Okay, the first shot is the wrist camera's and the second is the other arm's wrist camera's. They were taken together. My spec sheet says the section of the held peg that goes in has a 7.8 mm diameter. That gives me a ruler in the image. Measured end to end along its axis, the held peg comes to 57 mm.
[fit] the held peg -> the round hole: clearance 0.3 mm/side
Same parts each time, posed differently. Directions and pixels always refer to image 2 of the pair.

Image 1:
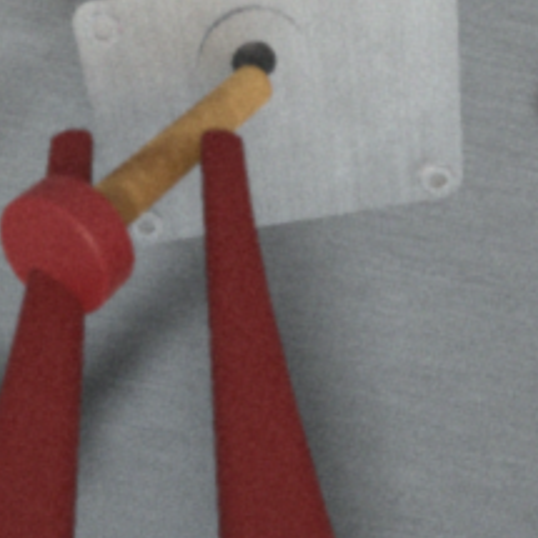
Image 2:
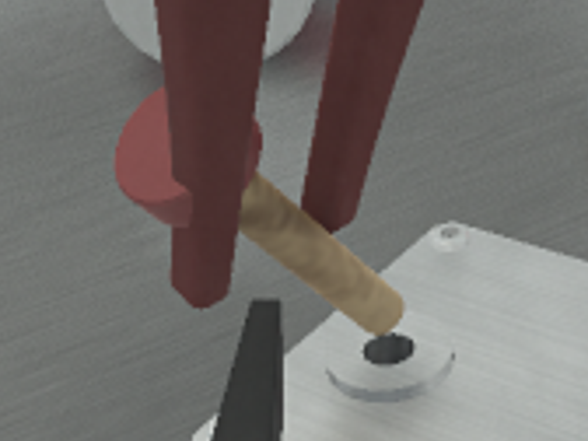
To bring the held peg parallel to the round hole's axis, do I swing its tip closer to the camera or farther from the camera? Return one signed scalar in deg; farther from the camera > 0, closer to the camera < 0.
-26
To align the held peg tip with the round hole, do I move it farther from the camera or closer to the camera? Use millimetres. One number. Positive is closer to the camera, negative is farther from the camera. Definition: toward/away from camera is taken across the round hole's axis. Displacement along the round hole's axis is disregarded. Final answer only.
-1.6
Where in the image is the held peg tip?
[381, 311]
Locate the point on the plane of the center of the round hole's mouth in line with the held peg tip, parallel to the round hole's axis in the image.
[387, 355]
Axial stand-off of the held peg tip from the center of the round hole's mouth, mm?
8.6 mm

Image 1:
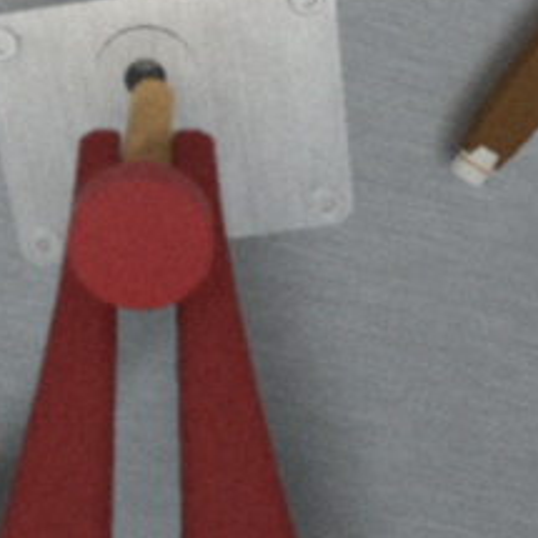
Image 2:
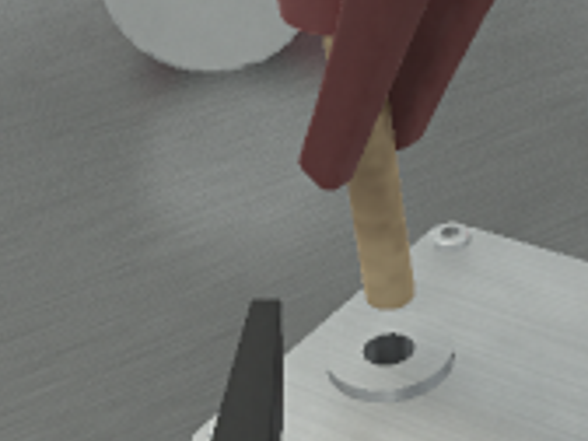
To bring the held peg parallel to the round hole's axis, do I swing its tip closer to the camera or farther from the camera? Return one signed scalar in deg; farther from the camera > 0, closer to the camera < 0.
-2
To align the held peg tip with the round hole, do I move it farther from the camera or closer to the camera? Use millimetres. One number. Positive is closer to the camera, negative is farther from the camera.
0.2
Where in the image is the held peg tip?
[390, 294]
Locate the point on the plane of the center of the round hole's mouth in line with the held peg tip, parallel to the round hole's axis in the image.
[397, 347]
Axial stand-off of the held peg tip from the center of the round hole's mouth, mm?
10.4 mm

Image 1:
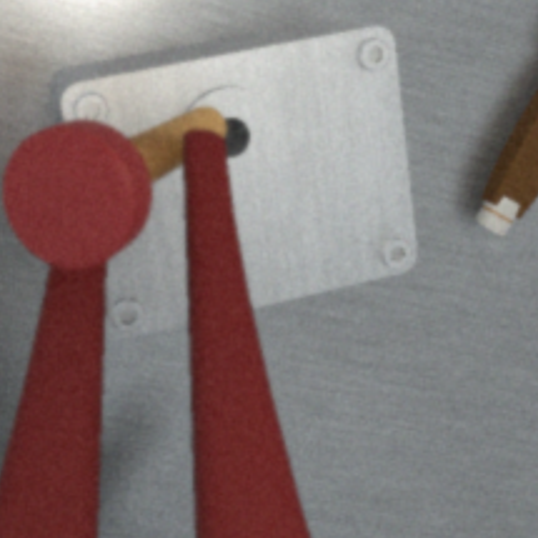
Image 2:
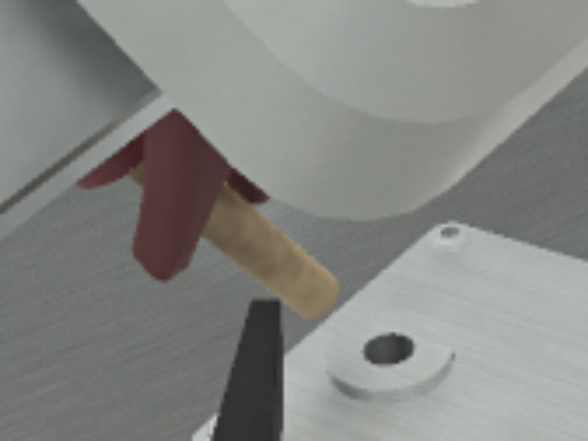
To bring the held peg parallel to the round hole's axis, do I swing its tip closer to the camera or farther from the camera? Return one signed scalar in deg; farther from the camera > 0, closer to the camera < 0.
-21
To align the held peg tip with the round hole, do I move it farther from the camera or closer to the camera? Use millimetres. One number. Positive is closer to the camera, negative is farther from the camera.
-1.4
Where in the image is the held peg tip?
[316, 295]
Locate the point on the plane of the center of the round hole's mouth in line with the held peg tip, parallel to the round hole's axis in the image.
[328, 364]
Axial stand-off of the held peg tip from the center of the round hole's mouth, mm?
13.4 mm

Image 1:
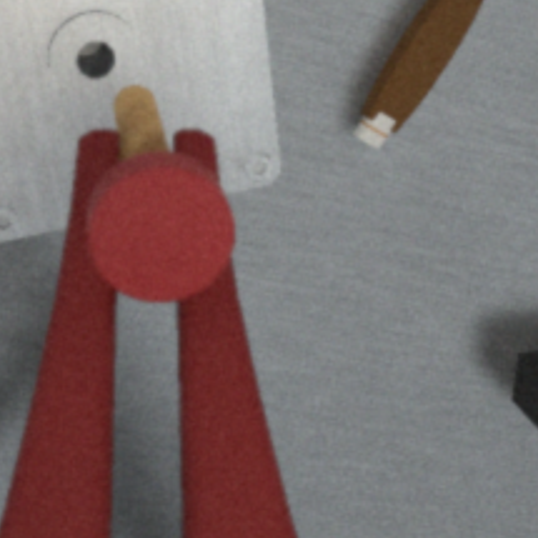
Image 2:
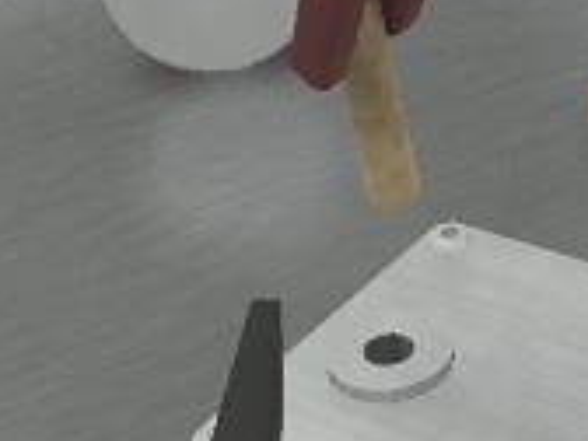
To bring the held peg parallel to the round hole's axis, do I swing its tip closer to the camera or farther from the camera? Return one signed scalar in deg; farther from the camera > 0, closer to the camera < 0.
-4
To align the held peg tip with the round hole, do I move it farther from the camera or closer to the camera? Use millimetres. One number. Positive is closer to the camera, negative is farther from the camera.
0.9
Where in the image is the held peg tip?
[394, 193]
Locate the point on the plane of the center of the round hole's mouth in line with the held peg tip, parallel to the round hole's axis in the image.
[414, 342]
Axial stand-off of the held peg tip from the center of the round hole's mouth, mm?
27.9 mm

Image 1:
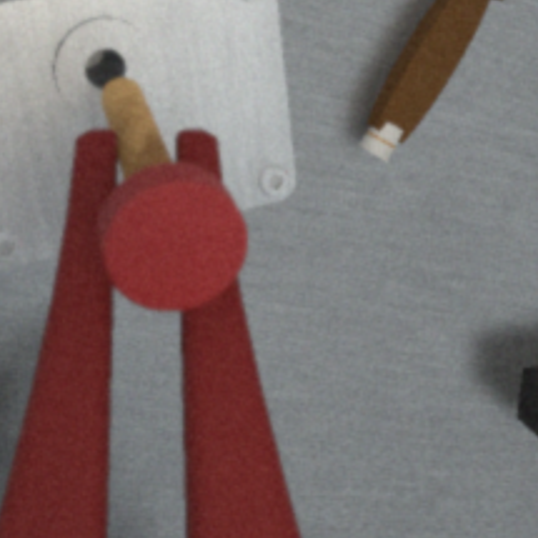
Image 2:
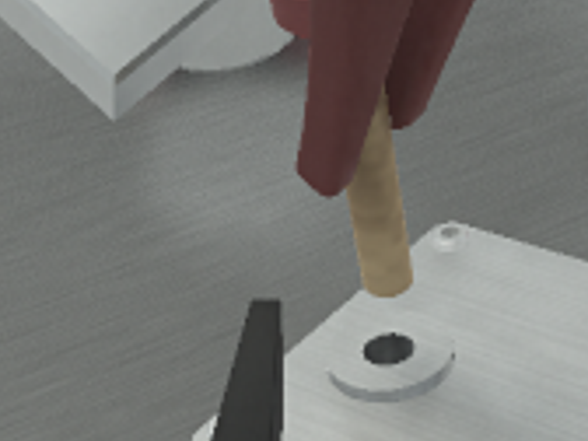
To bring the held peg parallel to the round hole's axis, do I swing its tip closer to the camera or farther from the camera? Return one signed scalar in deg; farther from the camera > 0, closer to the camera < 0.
-8
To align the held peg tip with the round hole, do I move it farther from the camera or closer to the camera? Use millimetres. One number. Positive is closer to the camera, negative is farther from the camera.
-1.8
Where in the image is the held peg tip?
[388, 280]
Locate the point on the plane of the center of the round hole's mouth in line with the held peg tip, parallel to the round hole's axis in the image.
[398, 354]
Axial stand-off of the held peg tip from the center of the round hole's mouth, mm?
14.4 mm
